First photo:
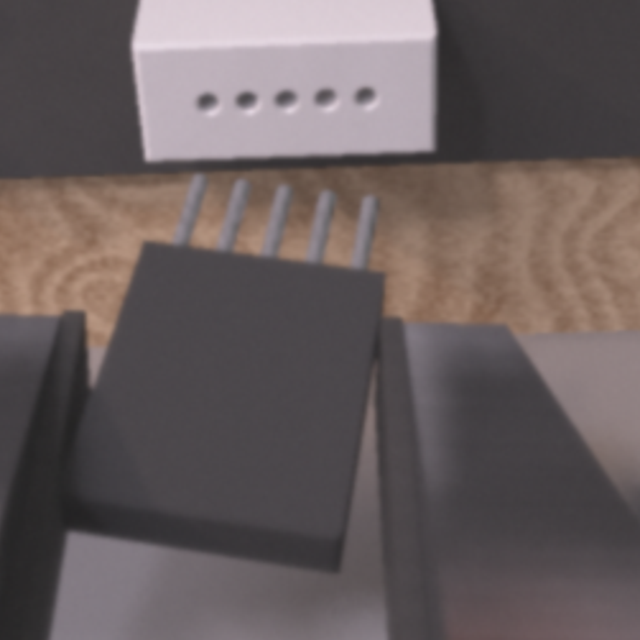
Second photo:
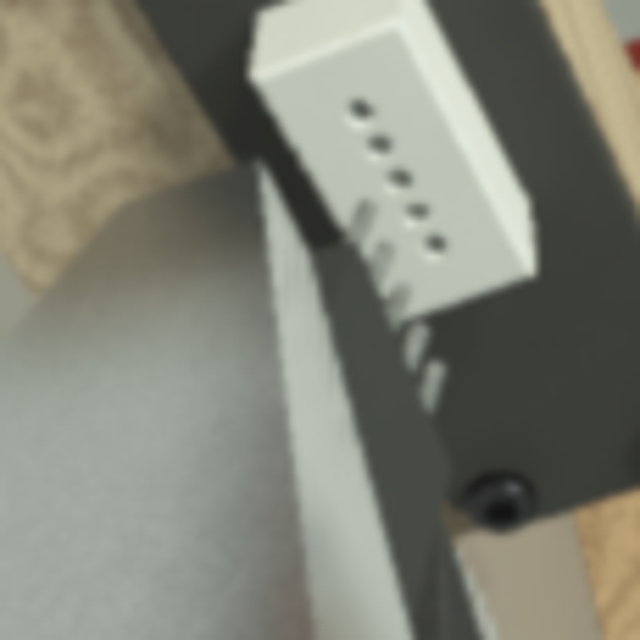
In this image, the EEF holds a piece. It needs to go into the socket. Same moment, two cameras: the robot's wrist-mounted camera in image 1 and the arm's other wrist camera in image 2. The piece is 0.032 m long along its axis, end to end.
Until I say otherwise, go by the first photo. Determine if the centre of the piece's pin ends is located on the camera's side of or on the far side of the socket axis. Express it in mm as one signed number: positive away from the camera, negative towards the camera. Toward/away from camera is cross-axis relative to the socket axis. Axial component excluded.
-0.3
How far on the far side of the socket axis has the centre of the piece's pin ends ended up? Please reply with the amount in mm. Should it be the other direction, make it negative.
-0.3
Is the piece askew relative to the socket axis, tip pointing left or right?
right
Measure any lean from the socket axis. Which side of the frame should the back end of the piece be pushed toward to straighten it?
Right
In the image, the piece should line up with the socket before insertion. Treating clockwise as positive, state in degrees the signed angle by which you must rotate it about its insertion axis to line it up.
-4°
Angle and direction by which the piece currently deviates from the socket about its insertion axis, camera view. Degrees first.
4° clockwise
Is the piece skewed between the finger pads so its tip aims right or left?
right
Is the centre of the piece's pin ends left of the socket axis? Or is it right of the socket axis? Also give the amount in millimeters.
0.0 mm
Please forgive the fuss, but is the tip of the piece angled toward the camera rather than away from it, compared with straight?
Yes
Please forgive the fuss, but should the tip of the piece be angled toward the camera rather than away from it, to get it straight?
No
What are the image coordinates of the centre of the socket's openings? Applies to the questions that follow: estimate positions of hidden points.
[287, 101]
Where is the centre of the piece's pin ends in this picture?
[285, 191]
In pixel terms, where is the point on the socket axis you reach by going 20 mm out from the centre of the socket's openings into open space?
[284, 240]
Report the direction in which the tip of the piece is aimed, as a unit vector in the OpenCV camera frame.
[0.17, -0.64, 0.75]
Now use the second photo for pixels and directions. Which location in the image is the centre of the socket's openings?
[398, 181]
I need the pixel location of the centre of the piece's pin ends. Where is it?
[401, 290]
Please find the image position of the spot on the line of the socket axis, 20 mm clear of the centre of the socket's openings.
[398, 346]
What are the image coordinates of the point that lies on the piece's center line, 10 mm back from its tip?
[373, 369]
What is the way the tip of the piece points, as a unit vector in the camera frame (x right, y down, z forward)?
[0.19, -0.44, 0.88]
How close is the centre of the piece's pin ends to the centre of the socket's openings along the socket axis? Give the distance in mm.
13.9 mm
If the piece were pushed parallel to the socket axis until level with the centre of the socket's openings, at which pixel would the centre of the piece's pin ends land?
[401, 180]
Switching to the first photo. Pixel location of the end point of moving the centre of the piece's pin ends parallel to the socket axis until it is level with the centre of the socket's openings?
[286, 98]
